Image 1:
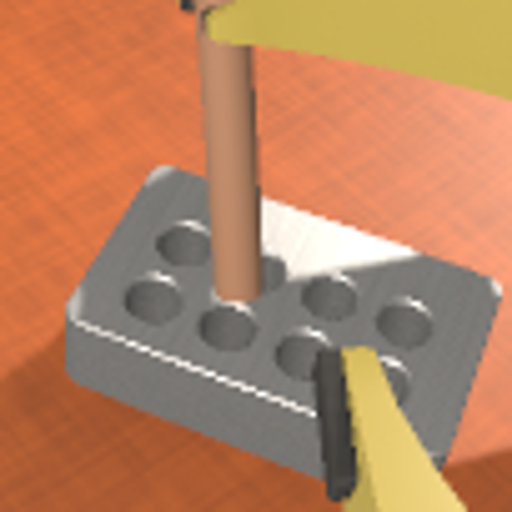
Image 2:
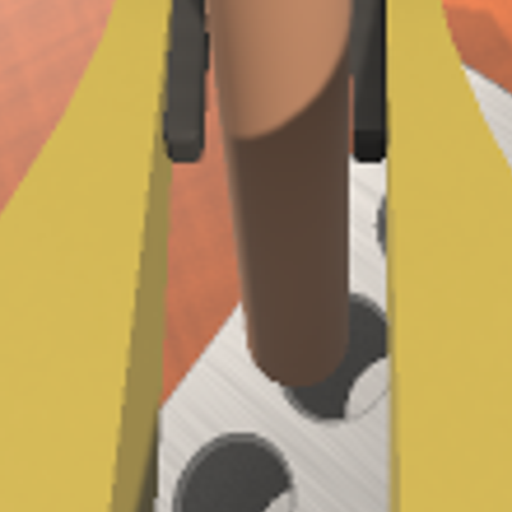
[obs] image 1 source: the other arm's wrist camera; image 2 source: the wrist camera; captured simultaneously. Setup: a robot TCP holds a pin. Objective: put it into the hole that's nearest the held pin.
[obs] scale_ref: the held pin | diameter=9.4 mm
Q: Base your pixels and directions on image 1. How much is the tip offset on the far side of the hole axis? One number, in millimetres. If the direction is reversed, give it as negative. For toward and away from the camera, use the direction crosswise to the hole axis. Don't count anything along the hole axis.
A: 0.5
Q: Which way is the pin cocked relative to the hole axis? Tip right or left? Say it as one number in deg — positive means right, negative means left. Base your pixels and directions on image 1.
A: 10
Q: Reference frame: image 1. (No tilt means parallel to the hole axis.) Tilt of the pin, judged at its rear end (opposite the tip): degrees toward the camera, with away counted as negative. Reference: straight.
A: -17°
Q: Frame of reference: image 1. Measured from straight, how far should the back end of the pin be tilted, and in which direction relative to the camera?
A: 17°, toward the camera
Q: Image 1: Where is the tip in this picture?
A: [239, 289]
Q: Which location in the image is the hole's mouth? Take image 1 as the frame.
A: [228, 326]
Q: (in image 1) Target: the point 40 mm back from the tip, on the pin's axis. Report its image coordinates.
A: [228, 98]
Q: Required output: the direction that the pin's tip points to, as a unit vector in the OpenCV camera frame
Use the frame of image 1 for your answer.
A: [0.11, 0.89, 0.44]
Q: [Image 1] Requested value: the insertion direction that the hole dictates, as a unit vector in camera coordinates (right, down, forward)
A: [0.00, 0.71, 0.70]
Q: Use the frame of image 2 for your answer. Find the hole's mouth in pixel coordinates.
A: [337, 356]
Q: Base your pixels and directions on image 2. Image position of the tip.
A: [297, 334]
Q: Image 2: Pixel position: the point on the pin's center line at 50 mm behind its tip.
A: [282, 76]
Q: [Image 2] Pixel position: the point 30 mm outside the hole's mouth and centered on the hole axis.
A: [219, 250]
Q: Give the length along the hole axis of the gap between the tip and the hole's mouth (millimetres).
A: 11.0 mm
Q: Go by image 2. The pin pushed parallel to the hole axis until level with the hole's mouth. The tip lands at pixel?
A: [337, 369]
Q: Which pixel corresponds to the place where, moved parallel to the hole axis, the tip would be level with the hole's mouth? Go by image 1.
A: [233, 325]
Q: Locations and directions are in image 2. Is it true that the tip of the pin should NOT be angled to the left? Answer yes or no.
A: yes
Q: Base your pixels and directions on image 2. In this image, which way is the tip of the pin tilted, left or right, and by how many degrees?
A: Left, 19 degrees
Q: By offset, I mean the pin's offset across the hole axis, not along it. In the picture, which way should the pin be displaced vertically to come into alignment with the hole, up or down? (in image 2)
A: Up
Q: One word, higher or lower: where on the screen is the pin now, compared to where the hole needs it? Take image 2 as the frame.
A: lower
